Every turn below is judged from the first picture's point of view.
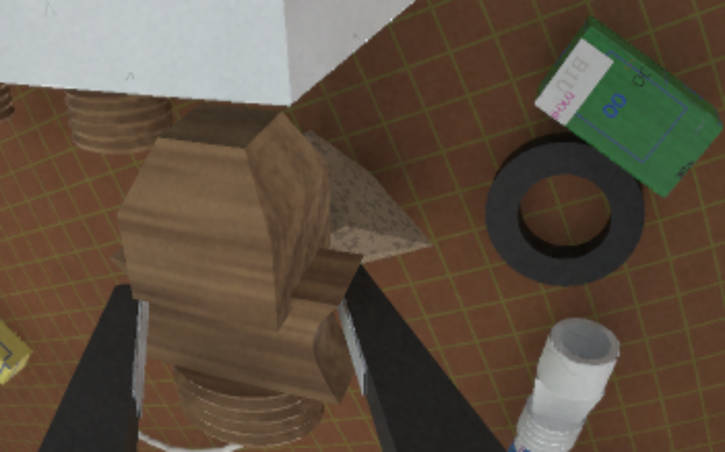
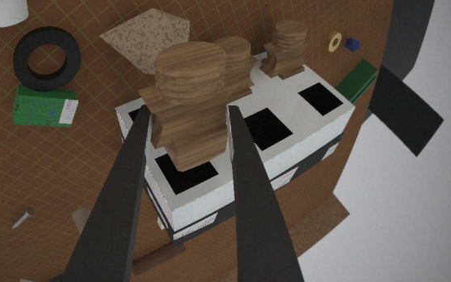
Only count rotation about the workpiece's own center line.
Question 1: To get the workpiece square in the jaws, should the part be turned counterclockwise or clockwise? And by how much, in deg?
28° counterclockwise

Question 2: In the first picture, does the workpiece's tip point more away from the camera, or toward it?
toward
